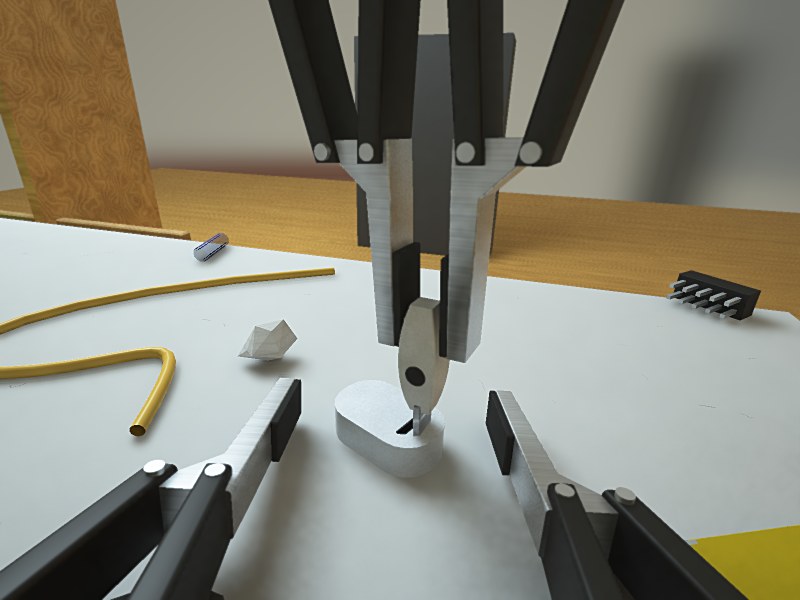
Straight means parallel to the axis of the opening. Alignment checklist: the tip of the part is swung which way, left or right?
right
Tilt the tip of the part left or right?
Left
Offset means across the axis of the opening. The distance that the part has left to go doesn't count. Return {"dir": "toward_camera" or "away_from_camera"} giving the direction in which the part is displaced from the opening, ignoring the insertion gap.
{"dir": "toward_camera"}
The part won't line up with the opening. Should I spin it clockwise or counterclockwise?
Spin it 12° clockwise.
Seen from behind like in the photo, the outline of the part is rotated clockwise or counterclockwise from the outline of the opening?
counterclockwise
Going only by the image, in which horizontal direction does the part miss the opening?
Rightward
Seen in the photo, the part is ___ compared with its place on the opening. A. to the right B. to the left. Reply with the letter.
A
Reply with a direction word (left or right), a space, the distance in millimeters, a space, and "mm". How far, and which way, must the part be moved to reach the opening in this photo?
left 4.1 mm
